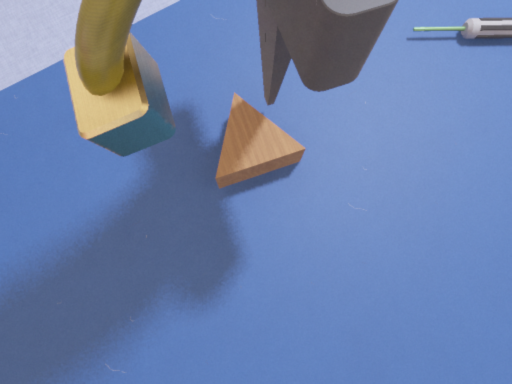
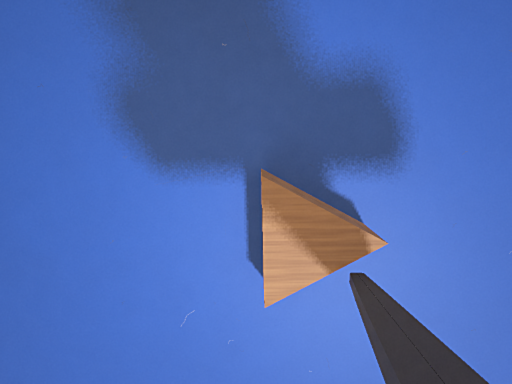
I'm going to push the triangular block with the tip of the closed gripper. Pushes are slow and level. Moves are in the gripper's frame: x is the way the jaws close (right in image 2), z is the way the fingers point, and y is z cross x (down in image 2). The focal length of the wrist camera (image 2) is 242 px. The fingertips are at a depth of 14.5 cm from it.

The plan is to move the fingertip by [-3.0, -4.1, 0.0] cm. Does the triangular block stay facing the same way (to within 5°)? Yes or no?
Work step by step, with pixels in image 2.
The push goes from [355, 276] to [306, 211].
In image 2, it goes mostly up.
The center of mass is at [299, 234].
The push's line passes right of the center of mass.
Pushing up, right of the center of mass, turns it counterclockwise.
Answer: No
